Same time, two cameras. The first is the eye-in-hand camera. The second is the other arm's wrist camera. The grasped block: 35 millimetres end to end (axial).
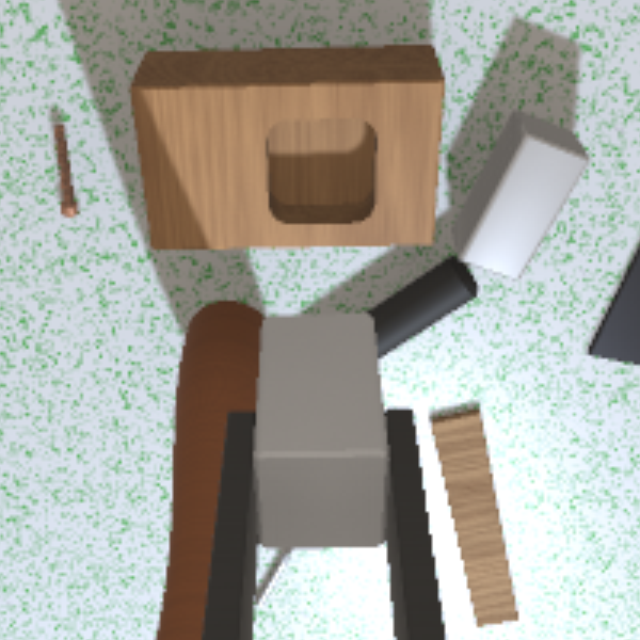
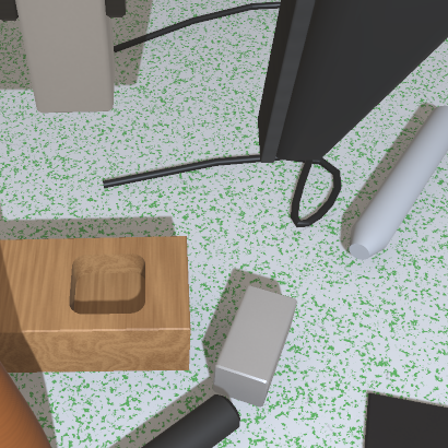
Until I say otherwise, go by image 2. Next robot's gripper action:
It's lined up and straight, so push it straight in.
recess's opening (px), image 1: (321, 173)
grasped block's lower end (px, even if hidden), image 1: (318, 359)
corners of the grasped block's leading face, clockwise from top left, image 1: (265, 317), (370, 314), (367, 399), (270, 401)
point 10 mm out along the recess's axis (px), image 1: (322, 191)
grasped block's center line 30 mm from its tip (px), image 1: (321, 479)
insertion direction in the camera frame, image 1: [0.01, -0.62, 0.78]
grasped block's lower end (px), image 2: (77, 89)
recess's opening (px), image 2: (108, 283)
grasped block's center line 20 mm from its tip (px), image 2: (66, 10)
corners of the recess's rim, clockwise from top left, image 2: (72, 254), (145, 253), (145, 313), (68, 314)
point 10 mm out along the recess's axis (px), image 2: (105, 264)
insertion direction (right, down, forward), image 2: [0.04, 0.55, 0.83]
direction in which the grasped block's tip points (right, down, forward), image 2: [0.03, 0.55, 0.83]
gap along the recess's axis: 77 mm
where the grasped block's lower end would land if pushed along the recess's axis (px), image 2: (104, 283)
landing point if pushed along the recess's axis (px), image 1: (316, 173)
